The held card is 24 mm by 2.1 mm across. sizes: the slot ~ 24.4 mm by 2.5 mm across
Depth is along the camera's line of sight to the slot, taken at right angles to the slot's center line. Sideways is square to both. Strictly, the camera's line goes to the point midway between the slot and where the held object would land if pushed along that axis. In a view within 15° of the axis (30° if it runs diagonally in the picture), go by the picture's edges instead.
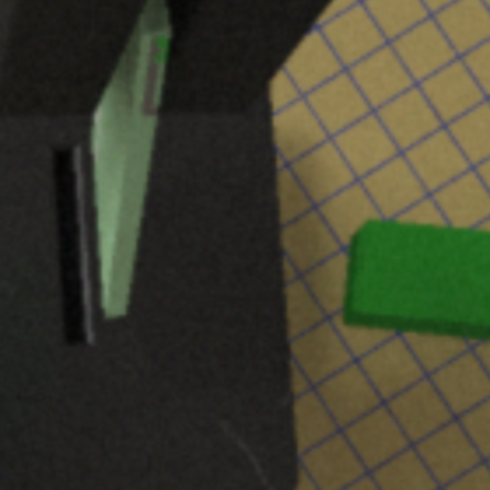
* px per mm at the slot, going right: 8.1
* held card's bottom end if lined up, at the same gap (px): (105, 178)
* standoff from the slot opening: 13.1 mm
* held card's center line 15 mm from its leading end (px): (122, 105)
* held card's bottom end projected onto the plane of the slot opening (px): (74, 287)
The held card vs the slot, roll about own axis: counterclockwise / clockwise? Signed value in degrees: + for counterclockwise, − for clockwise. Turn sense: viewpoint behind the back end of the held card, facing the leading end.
-3
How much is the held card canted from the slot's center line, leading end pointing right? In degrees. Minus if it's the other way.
17
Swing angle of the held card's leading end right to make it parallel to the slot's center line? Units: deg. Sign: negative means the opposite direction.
-17
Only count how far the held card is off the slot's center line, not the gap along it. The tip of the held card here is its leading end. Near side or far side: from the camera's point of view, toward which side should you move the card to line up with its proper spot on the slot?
Far side
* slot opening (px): (71, 244)
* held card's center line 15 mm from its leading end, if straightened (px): (157, 135)
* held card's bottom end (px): (108, 225)
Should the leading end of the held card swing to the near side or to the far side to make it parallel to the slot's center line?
far side
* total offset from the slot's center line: 5.4 mm
